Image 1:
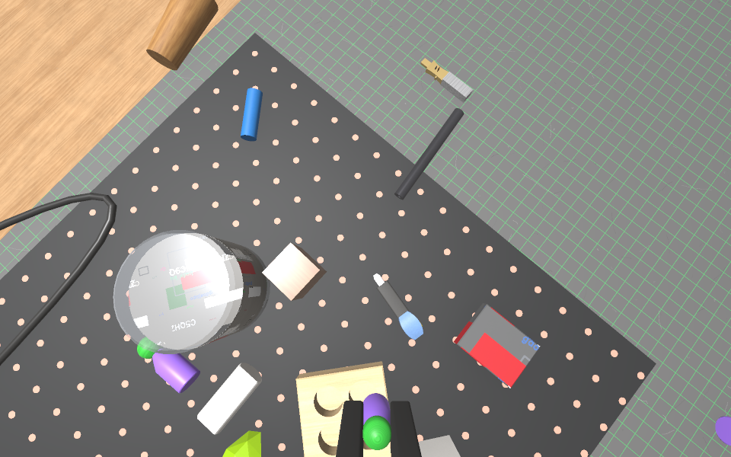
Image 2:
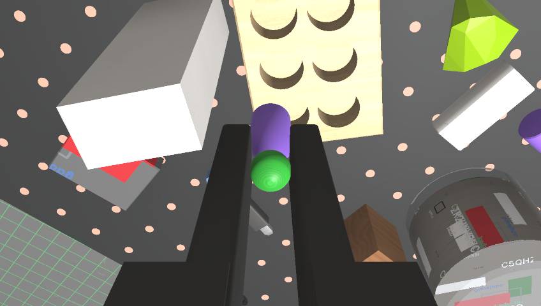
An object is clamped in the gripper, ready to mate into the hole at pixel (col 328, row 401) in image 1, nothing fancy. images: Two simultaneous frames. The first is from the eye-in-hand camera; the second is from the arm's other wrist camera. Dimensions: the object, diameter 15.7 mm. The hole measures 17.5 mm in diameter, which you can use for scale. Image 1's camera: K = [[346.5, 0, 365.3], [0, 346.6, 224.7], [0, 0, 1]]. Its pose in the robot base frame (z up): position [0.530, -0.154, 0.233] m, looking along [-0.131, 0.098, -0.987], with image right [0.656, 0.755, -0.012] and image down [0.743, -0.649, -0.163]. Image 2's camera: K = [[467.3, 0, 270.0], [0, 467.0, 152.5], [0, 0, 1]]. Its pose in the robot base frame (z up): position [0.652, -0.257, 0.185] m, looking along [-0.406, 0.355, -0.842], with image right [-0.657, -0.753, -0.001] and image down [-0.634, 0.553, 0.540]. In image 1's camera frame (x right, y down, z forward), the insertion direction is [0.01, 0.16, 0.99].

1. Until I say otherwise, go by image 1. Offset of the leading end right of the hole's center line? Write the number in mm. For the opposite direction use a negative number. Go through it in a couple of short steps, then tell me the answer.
Leading end at x=375, y=407, hole at x=328, y=401
Gap along the axis ≈ 9.8 mm
Pushed straight in, it lands at x=375, y=401
Its miss has a component of 46.7 px right
Scale that way ≈ 1.68 px/mm
Offset = 46.7 / 1.68 = 27.8 mm
So: 27.8

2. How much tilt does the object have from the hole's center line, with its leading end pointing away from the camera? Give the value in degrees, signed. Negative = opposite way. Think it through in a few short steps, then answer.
If it were straight, the object would be seen about 18° from end-on
It's seen about 18° from end-on
Its tail end leans 18 - 18 = 0°
So: 0

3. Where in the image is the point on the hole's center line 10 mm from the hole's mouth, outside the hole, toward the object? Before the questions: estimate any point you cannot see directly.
x=326, y=407

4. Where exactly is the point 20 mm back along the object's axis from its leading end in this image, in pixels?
x=376, y=420

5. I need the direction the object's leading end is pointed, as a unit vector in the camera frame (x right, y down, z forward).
[0.01, 0.18, 0.98]

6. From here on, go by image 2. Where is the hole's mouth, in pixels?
x=338, y=109

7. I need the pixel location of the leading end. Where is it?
x=270, y=120

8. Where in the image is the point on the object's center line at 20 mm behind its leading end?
x=270, y=147

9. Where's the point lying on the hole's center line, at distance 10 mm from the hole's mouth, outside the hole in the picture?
x=341, y=120

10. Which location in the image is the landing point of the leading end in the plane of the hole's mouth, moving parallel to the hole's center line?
x=270, y=108

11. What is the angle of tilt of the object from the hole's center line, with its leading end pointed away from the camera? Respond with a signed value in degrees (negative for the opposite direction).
-1
